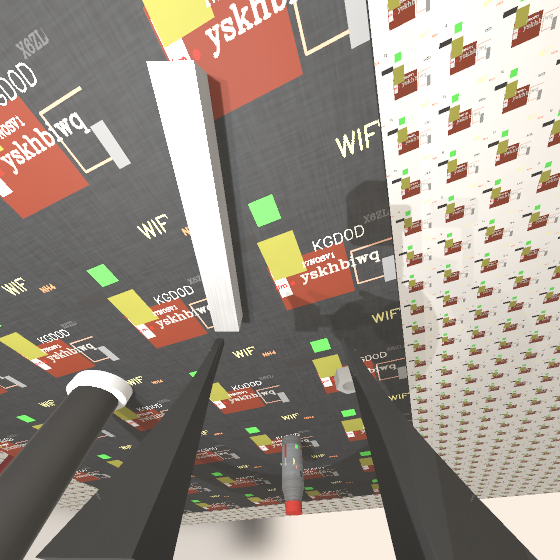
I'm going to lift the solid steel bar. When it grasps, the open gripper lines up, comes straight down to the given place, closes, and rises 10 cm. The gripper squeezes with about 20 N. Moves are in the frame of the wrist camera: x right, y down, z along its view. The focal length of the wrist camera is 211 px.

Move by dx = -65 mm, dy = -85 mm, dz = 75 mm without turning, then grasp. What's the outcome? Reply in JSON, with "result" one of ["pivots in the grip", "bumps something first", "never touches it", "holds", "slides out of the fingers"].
{"result": "holds"}
